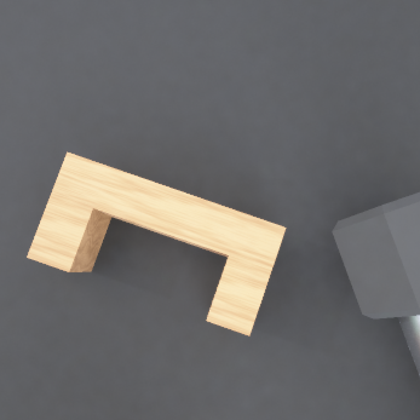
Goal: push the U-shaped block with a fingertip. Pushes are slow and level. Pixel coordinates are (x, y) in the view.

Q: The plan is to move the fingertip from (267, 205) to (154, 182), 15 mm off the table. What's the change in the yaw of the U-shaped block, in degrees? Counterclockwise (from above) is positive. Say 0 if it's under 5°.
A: 0
